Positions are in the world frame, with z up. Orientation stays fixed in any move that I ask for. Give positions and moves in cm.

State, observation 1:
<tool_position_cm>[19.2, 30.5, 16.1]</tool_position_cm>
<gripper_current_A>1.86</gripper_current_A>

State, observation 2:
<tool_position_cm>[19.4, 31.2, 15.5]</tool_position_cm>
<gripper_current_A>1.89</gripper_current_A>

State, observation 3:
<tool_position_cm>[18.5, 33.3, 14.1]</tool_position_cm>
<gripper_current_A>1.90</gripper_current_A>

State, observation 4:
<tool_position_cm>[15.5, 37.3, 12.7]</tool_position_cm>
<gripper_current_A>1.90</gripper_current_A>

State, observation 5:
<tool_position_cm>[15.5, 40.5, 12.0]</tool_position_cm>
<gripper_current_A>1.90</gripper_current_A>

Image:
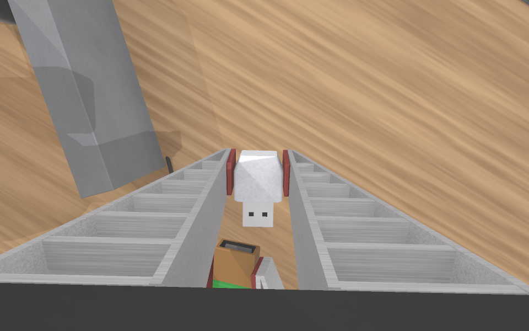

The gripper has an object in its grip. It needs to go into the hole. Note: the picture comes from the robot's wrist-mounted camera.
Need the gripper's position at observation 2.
[19.4, 31.2, 15.5]
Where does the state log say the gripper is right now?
[15.5, 40.5, 12.0]
